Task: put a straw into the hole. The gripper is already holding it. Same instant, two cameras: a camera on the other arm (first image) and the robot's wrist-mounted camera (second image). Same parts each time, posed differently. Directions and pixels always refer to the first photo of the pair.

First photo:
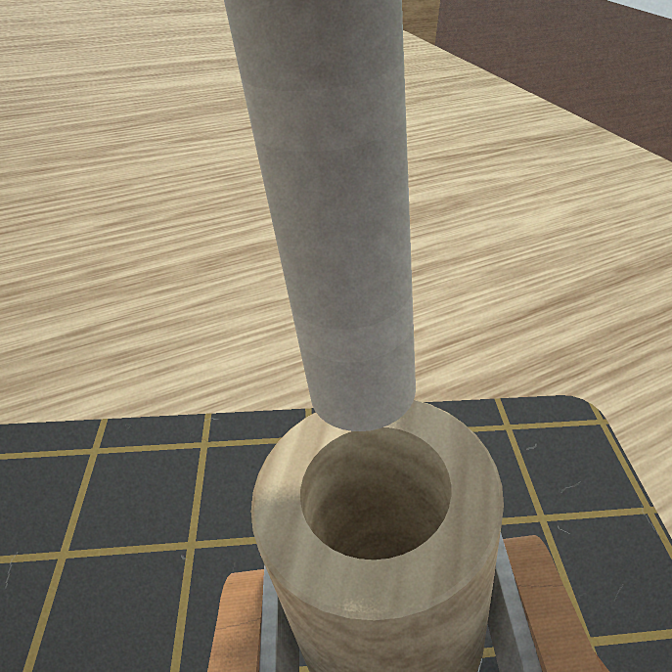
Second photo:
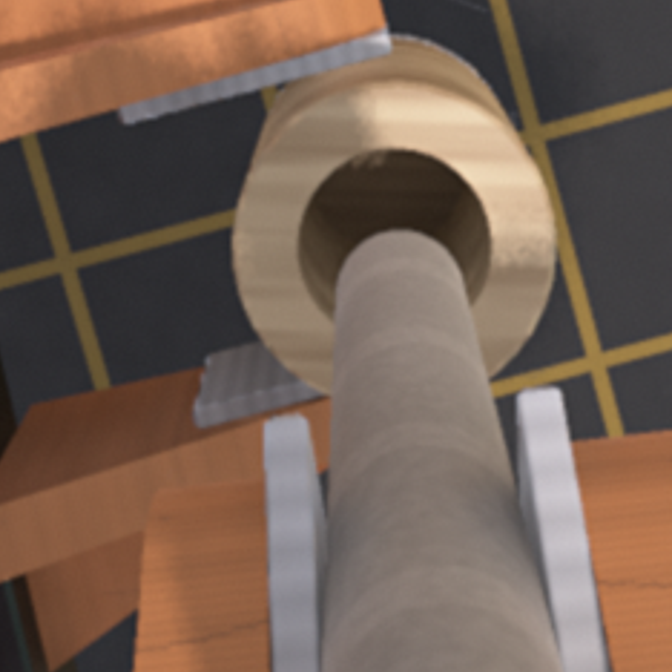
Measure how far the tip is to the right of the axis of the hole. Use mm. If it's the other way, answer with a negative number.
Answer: 0

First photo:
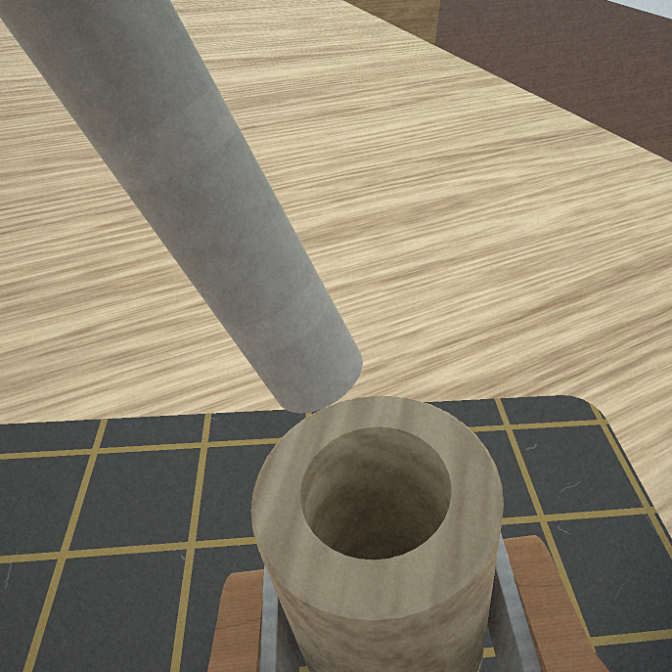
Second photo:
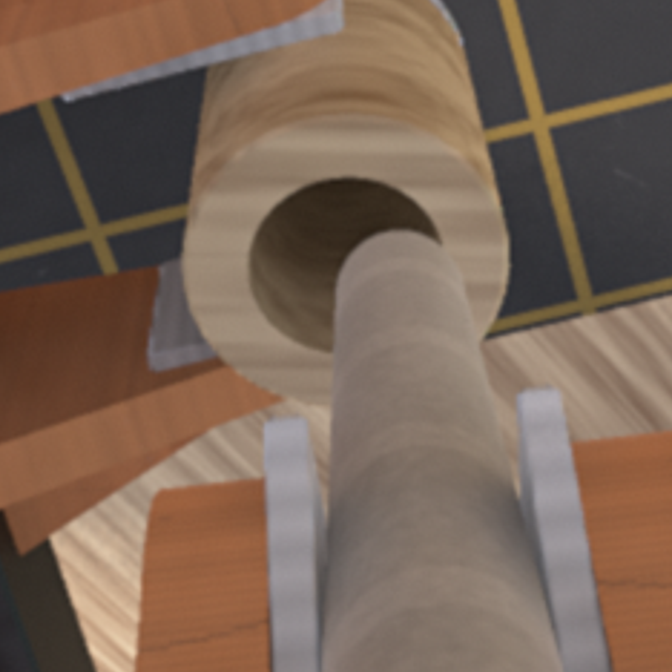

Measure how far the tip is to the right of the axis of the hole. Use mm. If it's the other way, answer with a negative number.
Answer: -4

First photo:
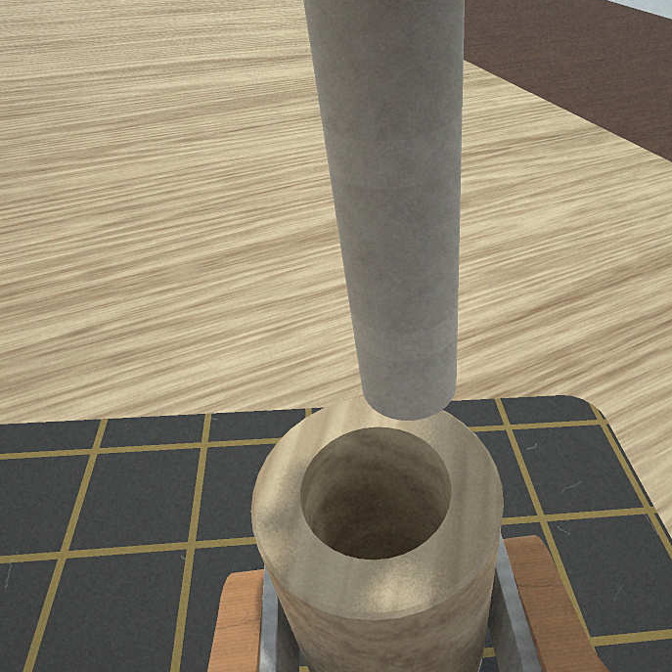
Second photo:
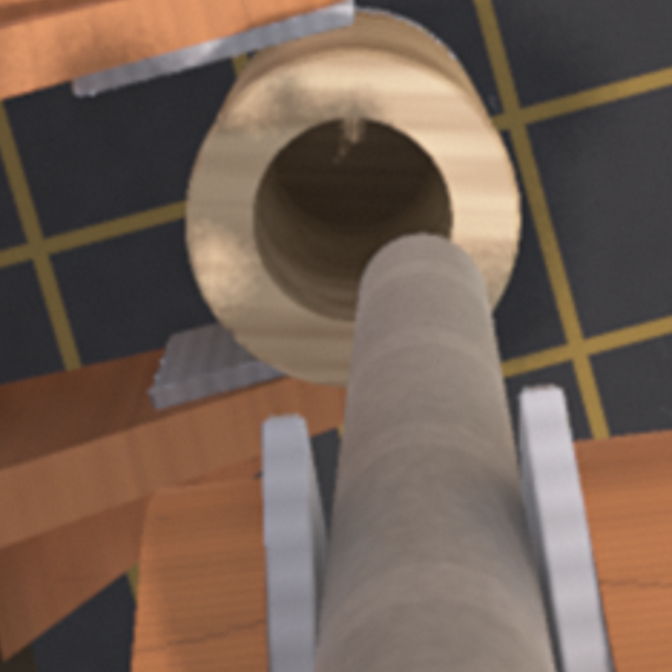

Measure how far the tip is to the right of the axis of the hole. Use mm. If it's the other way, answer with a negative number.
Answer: +4

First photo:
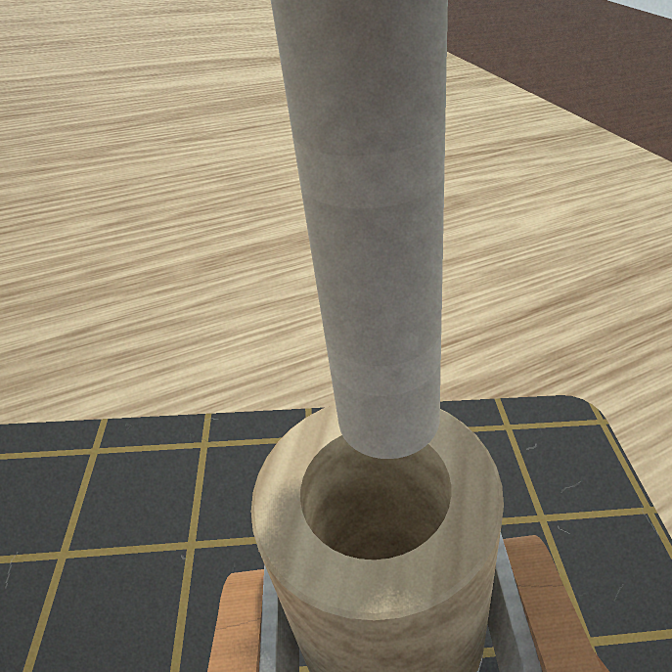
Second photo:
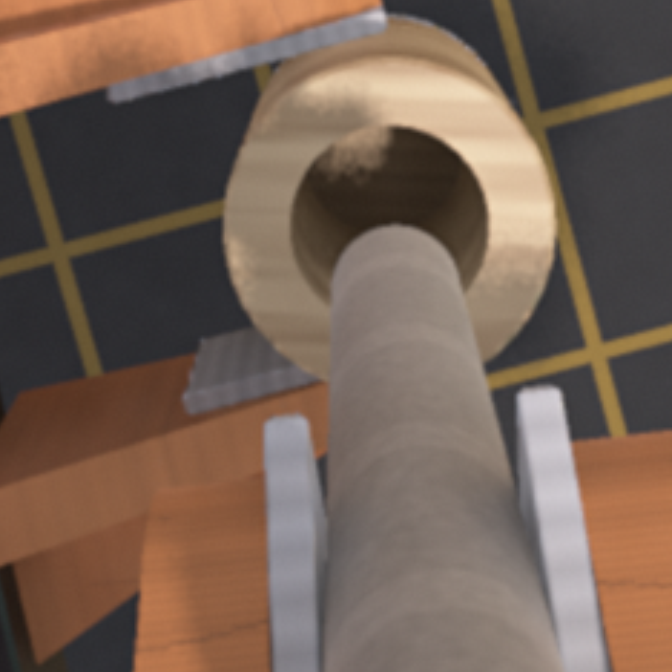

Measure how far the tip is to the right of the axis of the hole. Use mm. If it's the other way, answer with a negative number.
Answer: +2

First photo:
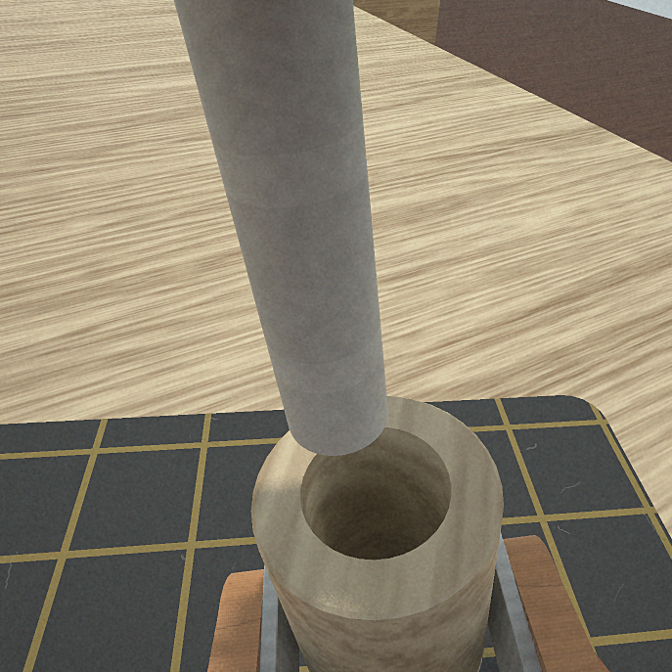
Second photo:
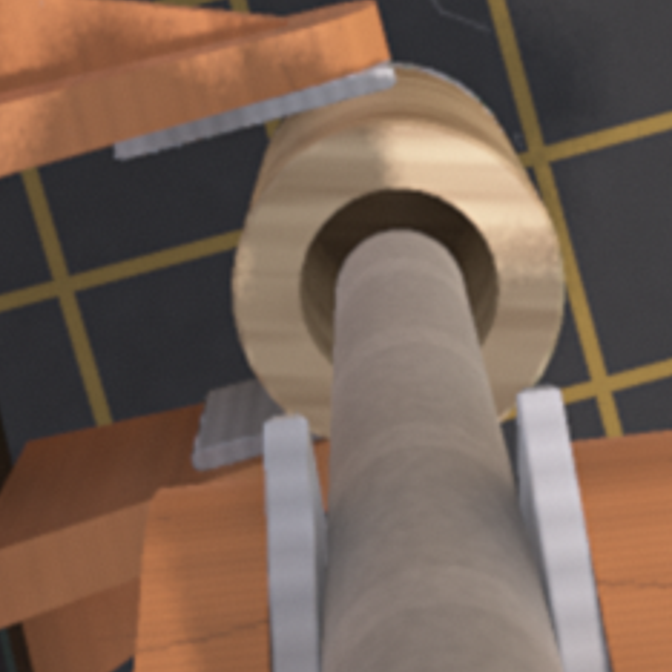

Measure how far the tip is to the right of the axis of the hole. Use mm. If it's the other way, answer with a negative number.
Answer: -2
